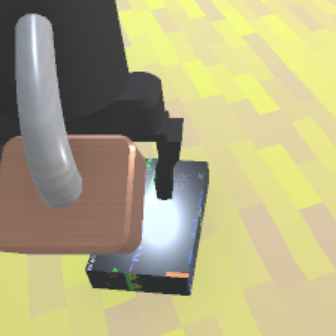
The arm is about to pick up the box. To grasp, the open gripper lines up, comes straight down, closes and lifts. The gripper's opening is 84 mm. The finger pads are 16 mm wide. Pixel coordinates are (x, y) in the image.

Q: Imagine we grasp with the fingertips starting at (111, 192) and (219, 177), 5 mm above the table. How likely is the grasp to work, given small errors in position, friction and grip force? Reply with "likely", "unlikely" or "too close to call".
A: likely
